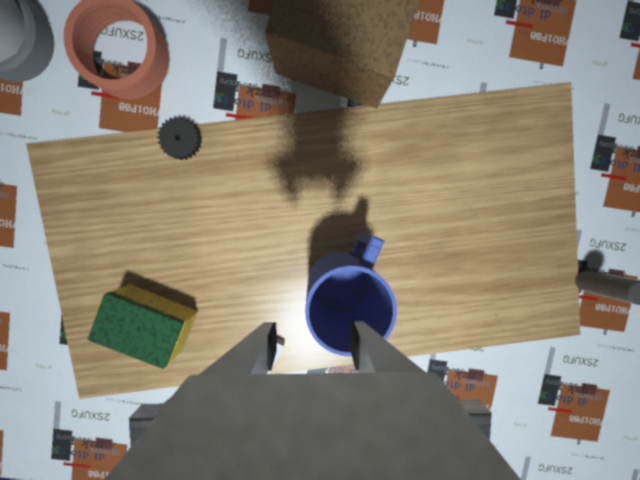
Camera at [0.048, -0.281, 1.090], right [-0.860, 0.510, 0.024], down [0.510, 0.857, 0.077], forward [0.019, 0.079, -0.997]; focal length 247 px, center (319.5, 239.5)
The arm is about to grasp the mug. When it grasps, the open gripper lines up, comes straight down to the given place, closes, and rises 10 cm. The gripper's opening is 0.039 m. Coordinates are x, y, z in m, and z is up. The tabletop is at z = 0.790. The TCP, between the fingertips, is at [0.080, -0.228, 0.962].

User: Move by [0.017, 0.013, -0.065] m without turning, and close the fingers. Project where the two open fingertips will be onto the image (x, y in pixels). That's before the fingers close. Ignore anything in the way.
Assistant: [279, 323] and [328, 322]

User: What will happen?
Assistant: The fingers miss it, and close on air.
